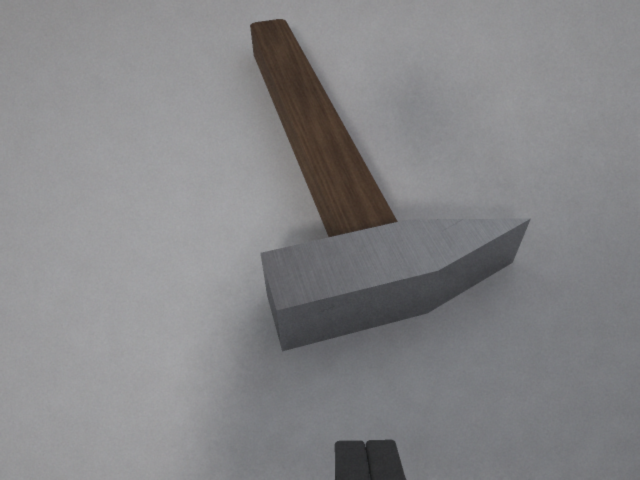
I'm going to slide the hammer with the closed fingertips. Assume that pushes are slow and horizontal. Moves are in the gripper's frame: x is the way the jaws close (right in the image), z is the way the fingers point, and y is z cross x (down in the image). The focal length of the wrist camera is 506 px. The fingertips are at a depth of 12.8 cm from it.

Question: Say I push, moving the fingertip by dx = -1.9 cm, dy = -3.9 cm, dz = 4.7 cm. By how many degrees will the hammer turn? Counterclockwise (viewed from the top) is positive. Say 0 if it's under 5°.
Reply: -21

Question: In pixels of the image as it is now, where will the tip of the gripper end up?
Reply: (295, 270)

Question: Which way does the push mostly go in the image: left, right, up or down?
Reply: up

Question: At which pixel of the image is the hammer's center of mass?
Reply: (366, 252)

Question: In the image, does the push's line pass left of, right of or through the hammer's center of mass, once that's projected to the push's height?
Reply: Left of it

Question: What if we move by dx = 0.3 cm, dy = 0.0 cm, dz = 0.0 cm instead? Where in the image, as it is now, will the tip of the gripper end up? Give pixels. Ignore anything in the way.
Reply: (378, 456)

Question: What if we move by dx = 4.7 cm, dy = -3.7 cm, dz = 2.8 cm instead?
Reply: (513, 285)

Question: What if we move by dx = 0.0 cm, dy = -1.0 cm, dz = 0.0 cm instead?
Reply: (364, 418)
